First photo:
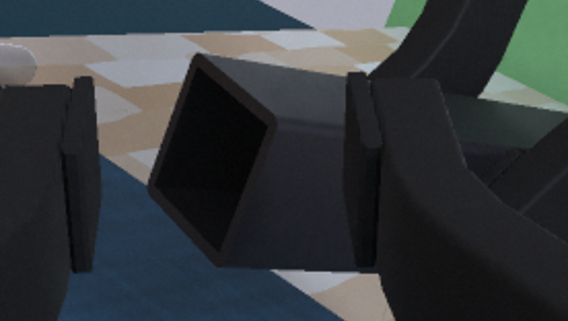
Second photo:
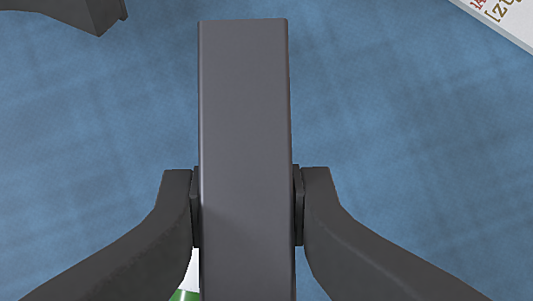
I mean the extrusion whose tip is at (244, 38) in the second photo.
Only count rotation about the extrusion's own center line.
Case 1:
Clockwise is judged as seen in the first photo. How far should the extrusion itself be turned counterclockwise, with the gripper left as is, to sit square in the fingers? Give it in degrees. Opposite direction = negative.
2.0
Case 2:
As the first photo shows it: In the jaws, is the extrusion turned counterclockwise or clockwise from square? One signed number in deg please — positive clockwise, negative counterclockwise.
2.0
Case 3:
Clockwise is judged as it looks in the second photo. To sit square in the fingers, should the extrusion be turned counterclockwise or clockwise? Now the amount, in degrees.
Clockwise, 2.0 degrees
